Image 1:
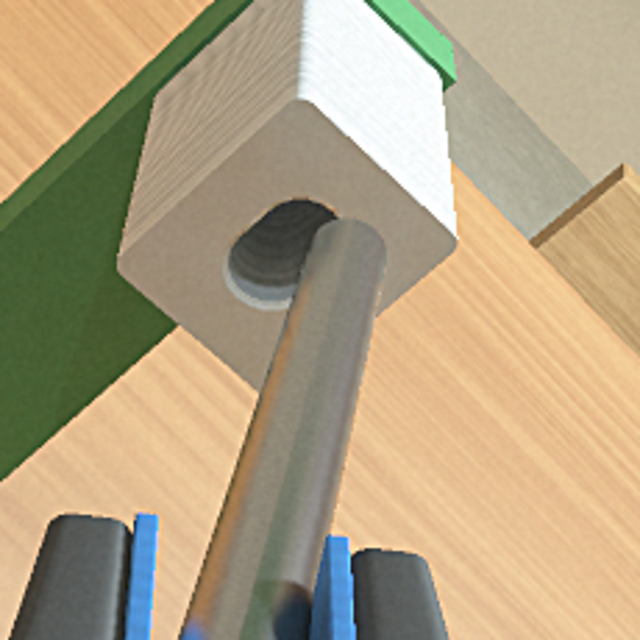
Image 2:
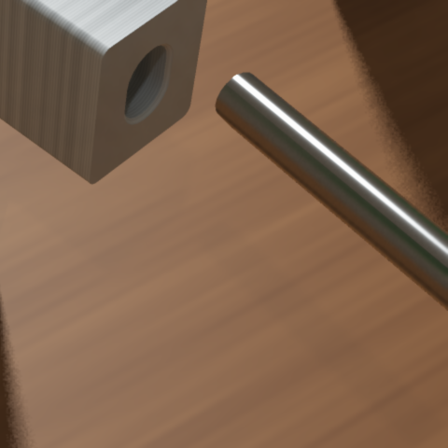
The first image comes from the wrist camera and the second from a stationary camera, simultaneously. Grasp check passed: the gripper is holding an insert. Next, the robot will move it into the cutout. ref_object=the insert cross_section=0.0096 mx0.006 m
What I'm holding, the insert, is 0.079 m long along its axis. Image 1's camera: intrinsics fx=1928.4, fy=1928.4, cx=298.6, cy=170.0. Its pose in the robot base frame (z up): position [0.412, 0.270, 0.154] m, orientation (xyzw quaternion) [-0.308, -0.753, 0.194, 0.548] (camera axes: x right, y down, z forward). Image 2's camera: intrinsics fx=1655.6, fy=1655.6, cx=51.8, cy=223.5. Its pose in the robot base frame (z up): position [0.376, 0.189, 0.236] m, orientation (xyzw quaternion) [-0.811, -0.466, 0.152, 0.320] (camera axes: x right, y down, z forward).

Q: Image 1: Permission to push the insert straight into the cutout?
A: No. Swing the insert's back end 5.2° right and 9.7° to the far side, pivoting on its tip. Roll it 35.6° clockwise, as seen from its back end. Shift the insert 4.7 mm left and 5.5 mm to the far side. Then slide it straight in.
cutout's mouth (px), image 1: (286, 254)
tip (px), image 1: (343, 277)
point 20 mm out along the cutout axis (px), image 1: (277, 380)
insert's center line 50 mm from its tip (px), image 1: (259, 590)
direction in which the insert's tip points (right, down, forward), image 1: [0.11, -0.27, 0.96]
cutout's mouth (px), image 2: (148, 84)
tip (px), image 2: (241, 100)
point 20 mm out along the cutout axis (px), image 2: (276, 170)
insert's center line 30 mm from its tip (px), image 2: (427, 254)
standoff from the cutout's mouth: 13.6 mm
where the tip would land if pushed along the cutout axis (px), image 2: (152, 42)
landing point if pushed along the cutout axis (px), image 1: (344, 197)
